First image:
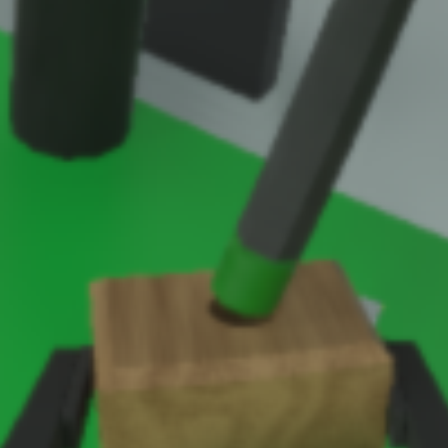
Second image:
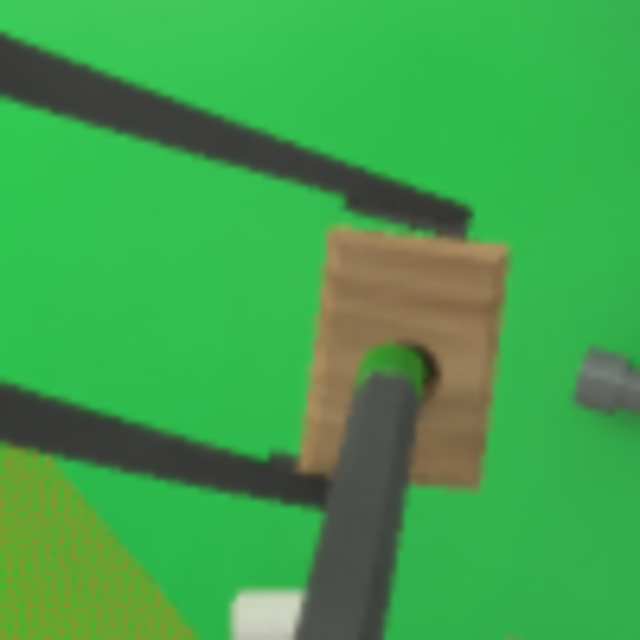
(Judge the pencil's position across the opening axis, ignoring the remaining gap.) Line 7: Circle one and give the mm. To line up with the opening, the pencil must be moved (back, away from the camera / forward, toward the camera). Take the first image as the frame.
Back, away from the camera, 3 mm

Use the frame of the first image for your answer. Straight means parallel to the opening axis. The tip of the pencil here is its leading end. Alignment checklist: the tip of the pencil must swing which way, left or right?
right

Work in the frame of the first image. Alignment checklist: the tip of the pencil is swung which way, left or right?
left
